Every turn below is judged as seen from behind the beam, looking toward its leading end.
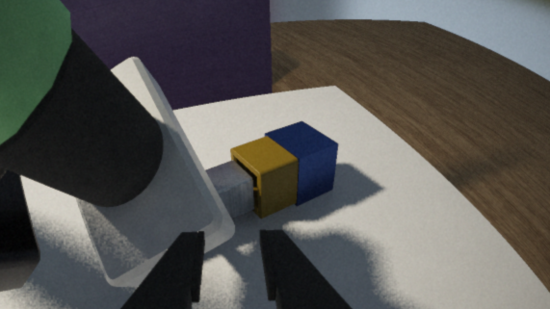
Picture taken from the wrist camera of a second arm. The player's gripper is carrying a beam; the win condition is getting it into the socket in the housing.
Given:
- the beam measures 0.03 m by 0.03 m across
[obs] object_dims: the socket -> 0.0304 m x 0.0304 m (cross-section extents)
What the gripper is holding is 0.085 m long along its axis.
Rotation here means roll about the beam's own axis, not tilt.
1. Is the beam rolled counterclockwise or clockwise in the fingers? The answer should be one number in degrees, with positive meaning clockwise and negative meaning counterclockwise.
-28.8
